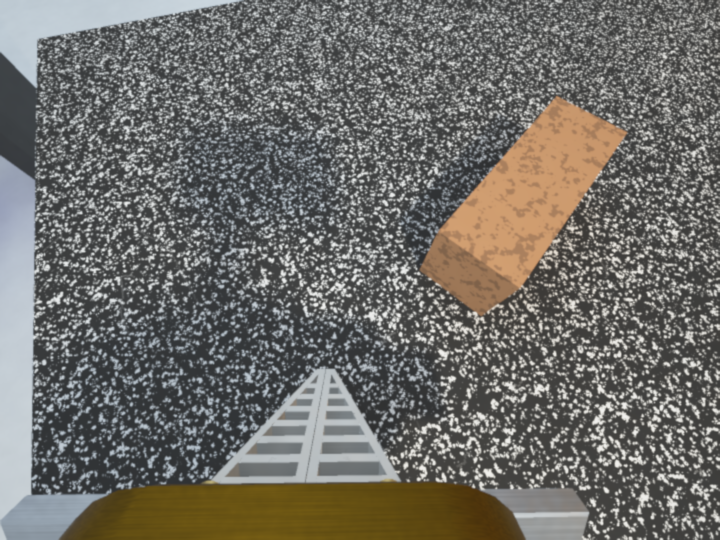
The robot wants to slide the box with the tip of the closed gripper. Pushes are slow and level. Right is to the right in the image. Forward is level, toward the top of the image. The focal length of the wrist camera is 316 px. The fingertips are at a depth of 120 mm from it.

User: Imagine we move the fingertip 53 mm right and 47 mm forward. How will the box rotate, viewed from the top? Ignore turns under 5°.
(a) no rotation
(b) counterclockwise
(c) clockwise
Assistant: a

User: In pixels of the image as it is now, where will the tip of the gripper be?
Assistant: (451, 268)
